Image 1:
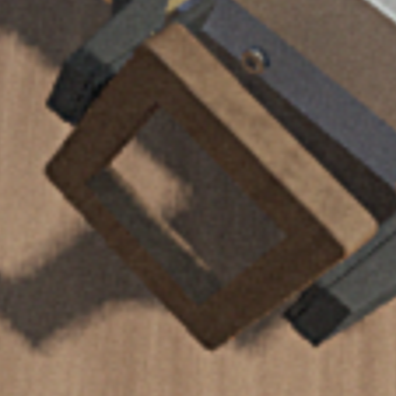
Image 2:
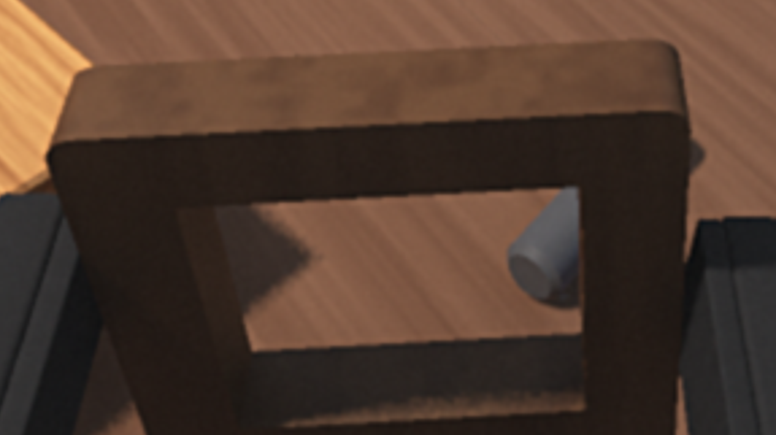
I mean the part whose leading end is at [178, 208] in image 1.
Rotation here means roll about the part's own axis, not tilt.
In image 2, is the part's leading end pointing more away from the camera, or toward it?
Away
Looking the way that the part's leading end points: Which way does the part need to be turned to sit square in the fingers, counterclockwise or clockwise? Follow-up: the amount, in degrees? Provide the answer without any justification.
Clockwise, 8°
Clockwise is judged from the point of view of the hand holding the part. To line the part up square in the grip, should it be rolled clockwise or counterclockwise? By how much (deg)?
Clockwise, 8°
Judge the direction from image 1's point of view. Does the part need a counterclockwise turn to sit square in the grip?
Yes
